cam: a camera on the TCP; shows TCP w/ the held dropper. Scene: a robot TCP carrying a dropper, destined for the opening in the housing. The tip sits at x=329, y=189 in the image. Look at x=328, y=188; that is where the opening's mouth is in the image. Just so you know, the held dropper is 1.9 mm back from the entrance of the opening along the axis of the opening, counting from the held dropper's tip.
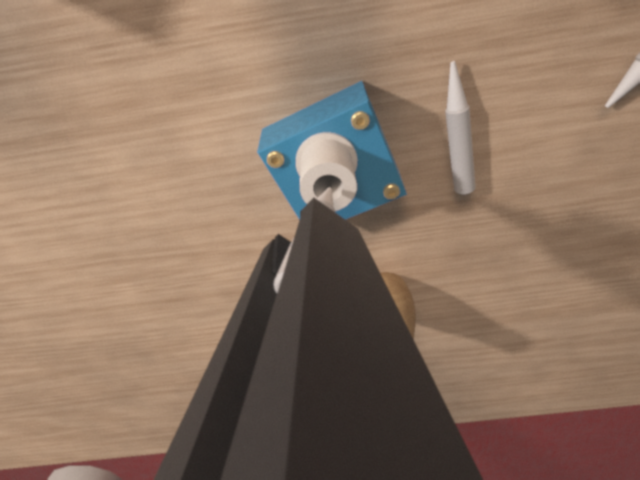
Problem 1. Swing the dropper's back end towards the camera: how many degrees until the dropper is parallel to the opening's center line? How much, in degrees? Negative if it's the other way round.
-9
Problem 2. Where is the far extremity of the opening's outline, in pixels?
x=329, y=201
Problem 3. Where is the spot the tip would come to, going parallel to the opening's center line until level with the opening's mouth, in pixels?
x=329, y=187
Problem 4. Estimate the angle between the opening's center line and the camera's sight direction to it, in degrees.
31
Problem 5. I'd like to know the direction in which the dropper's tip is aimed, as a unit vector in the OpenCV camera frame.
[0.16, -0.49, 0.86]
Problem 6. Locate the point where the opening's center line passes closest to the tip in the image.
x=328, y=190
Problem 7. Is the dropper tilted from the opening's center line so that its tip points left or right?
right
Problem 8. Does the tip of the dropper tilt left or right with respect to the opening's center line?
right
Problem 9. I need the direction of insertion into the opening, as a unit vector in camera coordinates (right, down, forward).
[-0.02, -0.61, 0.79]
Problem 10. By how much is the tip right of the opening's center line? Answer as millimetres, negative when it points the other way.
0
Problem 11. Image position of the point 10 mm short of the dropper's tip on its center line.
x=325, y=201
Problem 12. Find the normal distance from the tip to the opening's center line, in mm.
1
